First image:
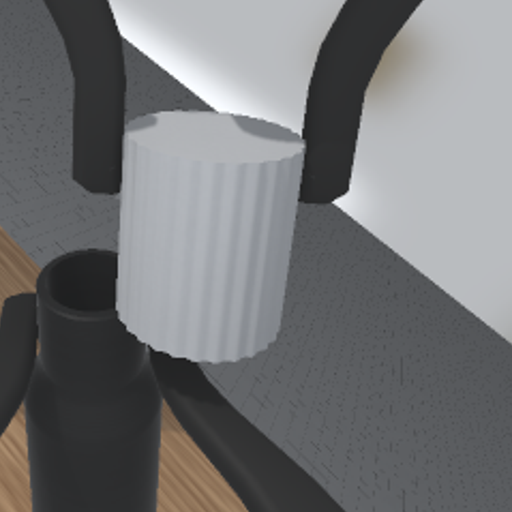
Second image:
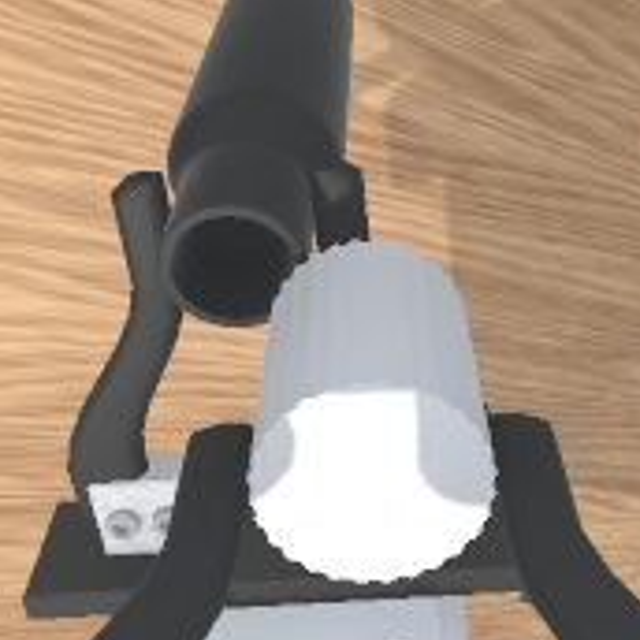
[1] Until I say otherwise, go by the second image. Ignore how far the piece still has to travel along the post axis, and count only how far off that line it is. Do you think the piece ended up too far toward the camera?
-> No
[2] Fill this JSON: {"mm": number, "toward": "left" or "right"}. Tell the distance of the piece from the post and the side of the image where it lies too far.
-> {"mm": 20, "toward": "right"}
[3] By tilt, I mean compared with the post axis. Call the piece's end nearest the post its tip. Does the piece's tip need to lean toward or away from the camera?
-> It needs to lean toward the camera.
